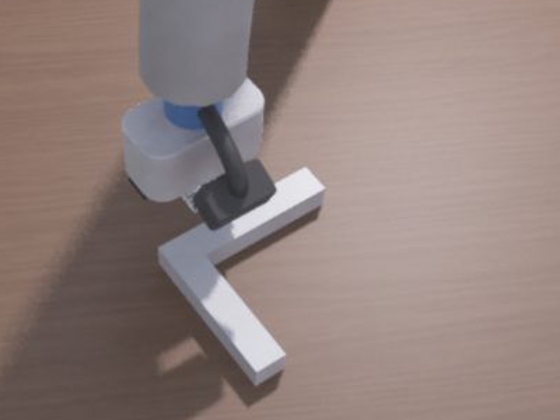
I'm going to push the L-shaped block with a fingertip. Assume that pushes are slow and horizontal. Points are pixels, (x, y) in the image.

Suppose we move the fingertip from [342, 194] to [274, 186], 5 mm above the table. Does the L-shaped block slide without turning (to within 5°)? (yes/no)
no
